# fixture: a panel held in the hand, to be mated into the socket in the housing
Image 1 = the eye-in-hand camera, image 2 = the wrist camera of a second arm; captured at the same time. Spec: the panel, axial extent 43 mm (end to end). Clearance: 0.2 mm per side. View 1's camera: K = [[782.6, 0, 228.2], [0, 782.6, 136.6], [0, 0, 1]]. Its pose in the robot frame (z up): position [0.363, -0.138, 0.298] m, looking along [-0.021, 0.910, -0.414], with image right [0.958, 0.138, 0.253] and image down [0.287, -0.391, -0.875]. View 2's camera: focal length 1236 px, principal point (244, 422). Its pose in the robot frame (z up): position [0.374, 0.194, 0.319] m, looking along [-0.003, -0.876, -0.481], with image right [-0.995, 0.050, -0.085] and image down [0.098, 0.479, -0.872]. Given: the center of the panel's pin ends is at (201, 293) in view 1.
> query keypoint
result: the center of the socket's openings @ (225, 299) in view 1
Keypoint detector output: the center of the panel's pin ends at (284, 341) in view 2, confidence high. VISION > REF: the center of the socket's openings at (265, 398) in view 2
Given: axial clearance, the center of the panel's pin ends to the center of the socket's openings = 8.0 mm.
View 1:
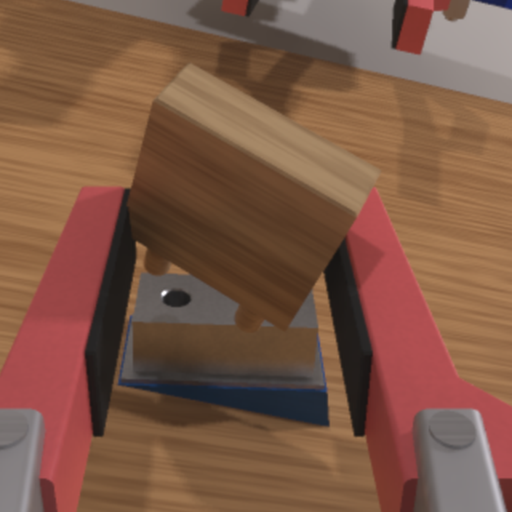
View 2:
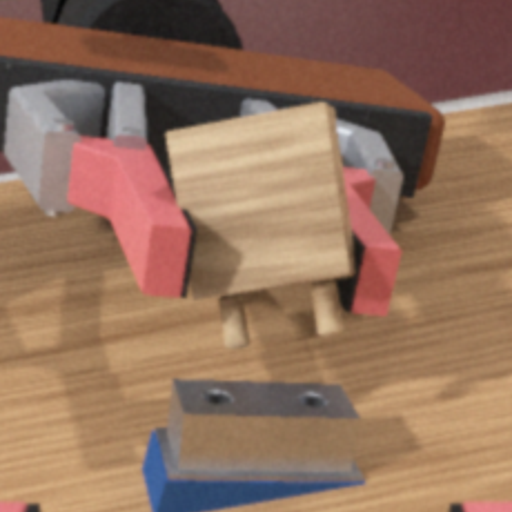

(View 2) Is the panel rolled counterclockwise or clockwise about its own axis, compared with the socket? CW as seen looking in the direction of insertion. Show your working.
Across its leading end, its midline runs from (226, 349) to (342, 333)
Matched to the socket, that would run from (225, 351) to (341, 331)
So it's rolled about 25° clockwise
Final answer: clockwise
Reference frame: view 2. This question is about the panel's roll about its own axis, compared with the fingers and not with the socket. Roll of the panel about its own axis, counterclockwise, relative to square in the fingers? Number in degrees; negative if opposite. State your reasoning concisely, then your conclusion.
Across its leading end, its midline runs from (226, 349) to (342, 333)
Square in the fingers, that would run from (226, 351) to (340, 331)
So it's rolled about 28° clockwise
Final answer: -28
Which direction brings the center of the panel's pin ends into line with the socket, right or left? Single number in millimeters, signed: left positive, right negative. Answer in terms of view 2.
1.9
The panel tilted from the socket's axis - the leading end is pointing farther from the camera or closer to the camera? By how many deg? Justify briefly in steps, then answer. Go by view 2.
If it were straight, the panel would be seen about 68° from end-on
It's seen about 87° from end-on
Its rear end leans 87 - 68 = 19° farther from the camera, so its leading end points closer to the camera
Final answer: 19° closer
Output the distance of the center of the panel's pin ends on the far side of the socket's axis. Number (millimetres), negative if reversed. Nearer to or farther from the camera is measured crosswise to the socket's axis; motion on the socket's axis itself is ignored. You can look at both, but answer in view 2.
10.1
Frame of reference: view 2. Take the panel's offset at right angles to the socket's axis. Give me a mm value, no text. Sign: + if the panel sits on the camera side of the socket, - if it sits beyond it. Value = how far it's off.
-10.1
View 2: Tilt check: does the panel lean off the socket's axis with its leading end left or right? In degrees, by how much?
17° right
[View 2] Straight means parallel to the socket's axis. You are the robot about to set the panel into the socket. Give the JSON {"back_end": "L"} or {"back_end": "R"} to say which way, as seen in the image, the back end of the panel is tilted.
{"back_end": "L"}
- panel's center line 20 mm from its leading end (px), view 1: (228, 229)
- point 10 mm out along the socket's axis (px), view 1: (228, 254)
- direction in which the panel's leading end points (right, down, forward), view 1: [-0.24, 0.65, 0.72]
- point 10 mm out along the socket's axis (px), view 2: (272, 350)
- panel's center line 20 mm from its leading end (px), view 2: (268, 239)
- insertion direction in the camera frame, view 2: [-0.12, 0.89, 0.44]
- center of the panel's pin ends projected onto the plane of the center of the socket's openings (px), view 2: (278, 378)
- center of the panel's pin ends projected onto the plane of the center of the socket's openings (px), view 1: (199, 329)
